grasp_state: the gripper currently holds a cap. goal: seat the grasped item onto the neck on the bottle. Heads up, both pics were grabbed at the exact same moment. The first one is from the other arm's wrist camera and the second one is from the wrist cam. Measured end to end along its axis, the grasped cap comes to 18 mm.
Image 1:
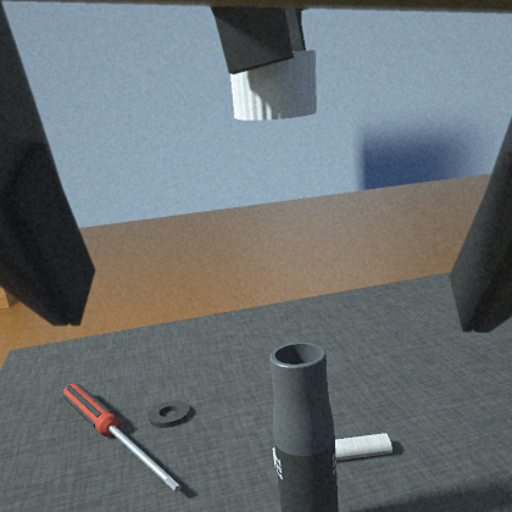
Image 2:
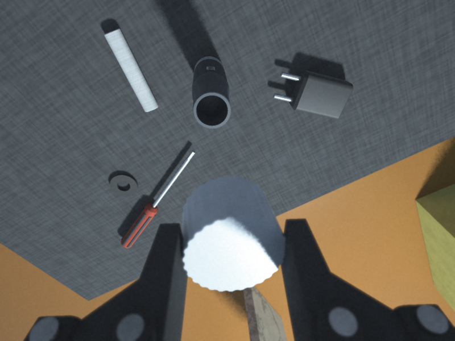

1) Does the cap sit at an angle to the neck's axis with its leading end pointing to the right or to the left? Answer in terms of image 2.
left
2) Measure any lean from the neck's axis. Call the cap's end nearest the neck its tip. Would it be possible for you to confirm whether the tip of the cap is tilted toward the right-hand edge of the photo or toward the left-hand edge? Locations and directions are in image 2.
It is tilted toward the left-hand edge.
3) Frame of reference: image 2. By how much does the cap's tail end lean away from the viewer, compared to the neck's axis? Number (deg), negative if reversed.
-2
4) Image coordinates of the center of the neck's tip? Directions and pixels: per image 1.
x=297, y=353
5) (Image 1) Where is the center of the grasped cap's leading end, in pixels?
x=275, y=114
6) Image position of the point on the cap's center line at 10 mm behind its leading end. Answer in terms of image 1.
x=273, y=80
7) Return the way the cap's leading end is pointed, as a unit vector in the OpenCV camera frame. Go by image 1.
[0.06, 0.88, 0.47]
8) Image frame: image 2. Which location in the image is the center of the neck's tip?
x=212, y=111
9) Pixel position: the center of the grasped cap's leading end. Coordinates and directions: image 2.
x=226, y=213
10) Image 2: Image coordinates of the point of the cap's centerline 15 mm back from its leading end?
x=234, y=249
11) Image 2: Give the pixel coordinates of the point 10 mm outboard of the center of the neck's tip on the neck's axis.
x=212, y=117
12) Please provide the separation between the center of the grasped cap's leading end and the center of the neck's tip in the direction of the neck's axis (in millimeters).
87.4 mm
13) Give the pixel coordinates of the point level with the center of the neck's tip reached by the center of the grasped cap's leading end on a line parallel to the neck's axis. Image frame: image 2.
x=215, y=111
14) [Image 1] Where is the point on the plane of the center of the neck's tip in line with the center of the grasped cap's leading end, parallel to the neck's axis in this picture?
x=295, y=356
